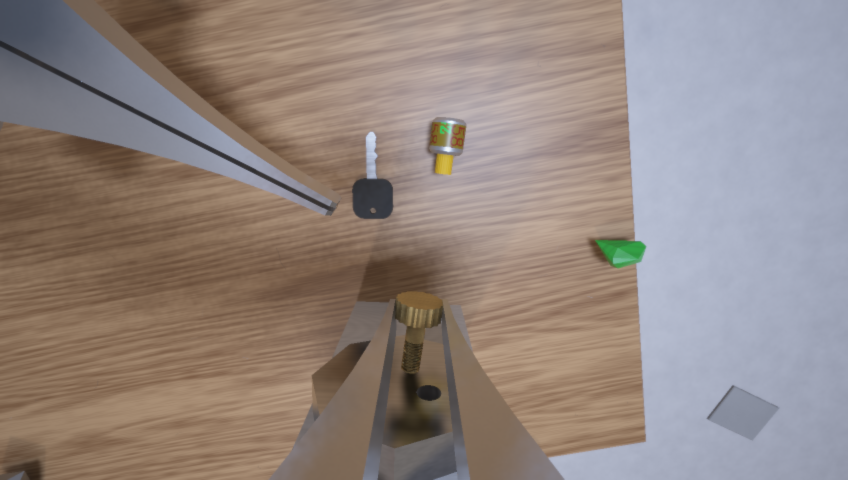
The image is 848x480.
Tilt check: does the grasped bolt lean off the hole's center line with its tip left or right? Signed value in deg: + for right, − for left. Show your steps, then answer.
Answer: Tip at (410, 368)
30 mm back along its center line: (420, 300)
If it were straight, that would be at (412, 300)
The difference has a component of 7.4 px right
At about 2.52 px/mm, that's 7.4 / 2.52 = 2.9 mm
Its back end leans asin(2.9 / 30) = 6° that way, so its tip points left
So: -6

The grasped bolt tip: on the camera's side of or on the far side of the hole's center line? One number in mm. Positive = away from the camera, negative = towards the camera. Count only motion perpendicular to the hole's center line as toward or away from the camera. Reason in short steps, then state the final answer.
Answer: Tip at (410, 368), hole at (429, 392)
Gap along the axis ≈ 1.8 mm
Pushed straight in, it lands at (410, 372)
Its miss has a component of 19.4 px away from the camera
Scale that way ≈ 1.54 px/mm
Offset = 19.4 / 1.54 = 12.6 mm
So: +12.6
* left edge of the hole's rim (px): (416, 392)
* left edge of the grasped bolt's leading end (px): (401, 367)
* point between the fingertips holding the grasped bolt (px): (419, 313)
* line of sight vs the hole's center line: 54 deg
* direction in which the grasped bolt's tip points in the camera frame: [-0.14, 0.97, 0.20]
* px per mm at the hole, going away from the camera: 1.7
